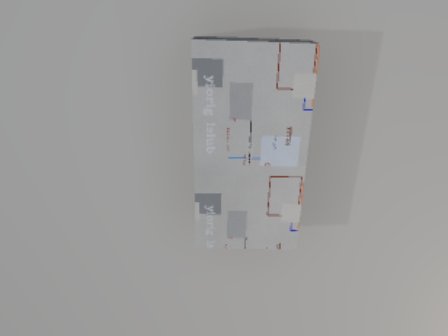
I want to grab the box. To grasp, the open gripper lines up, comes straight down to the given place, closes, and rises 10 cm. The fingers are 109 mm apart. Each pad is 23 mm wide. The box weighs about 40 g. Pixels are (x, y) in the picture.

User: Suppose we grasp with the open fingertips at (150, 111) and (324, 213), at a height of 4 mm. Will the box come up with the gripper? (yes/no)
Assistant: yes
